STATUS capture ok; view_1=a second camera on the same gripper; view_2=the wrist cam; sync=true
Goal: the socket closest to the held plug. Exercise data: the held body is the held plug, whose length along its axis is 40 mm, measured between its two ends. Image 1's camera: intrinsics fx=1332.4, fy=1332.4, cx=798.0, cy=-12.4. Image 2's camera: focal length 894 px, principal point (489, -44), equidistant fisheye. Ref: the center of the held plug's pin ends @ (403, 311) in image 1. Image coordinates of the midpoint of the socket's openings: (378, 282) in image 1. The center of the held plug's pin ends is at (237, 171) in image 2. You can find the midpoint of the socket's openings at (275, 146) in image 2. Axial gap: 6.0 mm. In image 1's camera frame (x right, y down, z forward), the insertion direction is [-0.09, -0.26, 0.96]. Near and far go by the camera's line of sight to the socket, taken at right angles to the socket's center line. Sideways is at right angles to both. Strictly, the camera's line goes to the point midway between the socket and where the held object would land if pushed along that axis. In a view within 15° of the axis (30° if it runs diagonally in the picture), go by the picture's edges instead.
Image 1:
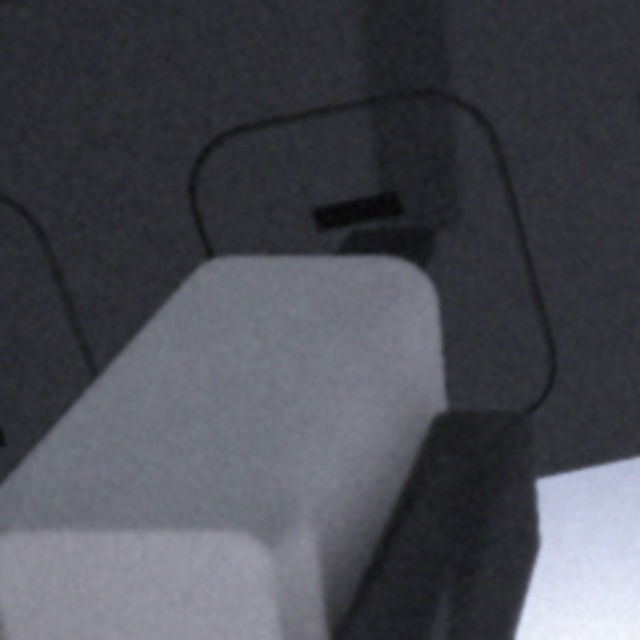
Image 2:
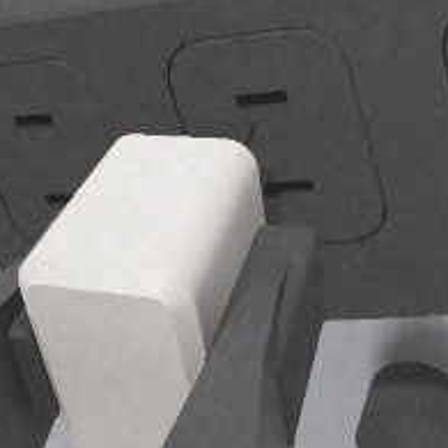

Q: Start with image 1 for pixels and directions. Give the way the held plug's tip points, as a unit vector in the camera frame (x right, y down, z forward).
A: [0.00, -0.28, 0.96]
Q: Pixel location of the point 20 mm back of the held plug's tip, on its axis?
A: (311, 474)
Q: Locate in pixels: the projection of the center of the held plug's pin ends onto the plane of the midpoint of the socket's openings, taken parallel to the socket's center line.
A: (417, 274)
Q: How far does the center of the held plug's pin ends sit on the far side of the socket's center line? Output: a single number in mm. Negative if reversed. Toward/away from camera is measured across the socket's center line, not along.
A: -2
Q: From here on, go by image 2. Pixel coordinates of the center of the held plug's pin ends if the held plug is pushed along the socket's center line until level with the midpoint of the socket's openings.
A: (252, 147)
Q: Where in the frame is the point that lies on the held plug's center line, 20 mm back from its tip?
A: (189, 266)
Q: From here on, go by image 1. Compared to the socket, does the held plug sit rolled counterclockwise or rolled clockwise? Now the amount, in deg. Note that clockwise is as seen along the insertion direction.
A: clockwise, 10°
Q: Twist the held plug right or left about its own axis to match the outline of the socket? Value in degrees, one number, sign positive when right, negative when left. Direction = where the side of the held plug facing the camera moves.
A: -10
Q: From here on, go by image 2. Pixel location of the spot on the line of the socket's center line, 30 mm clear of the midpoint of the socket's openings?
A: (185, 290)
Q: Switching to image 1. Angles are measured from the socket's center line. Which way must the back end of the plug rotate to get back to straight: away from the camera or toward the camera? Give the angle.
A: Toward the camera, 3°
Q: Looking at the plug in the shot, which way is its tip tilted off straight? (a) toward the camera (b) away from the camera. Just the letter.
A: a
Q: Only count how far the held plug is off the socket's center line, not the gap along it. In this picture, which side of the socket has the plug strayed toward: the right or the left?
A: It has strayed toward the right.
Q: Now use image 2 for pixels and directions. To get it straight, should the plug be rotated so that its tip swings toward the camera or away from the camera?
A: Toward the camera
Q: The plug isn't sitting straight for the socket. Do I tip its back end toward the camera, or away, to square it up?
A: Away
